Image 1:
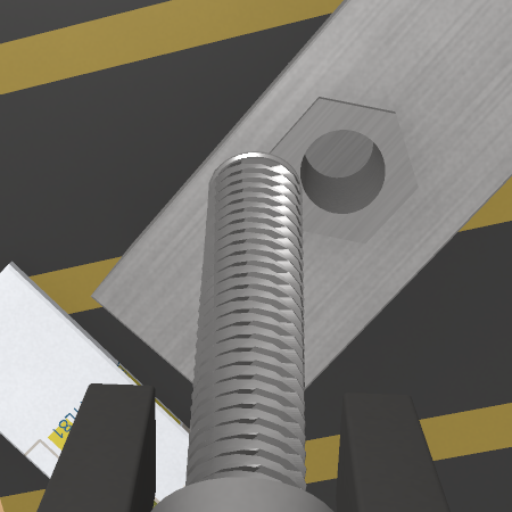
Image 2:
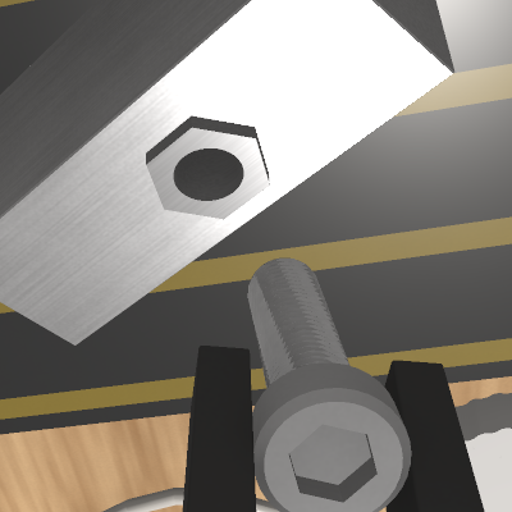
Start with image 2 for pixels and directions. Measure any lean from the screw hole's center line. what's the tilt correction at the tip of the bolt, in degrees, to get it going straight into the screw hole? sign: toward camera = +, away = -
+28°

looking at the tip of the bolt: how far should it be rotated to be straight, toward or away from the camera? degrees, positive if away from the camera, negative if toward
-28°

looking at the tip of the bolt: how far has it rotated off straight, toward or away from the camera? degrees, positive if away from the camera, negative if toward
+28°

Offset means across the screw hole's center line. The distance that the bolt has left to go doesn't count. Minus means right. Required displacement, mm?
11.2 mm

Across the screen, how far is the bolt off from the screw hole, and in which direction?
11.2 mm to the right

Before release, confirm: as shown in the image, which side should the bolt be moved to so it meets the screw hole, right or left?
Left

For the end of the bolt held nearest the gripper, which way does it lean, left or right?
right

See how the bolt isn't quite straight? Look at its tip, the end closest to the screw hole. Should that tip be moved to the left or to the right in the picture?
Right

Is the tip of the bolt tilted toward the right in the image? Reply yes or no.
no

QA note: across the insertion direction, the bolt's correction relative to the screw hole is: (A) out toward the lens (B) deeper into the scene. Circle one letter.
A
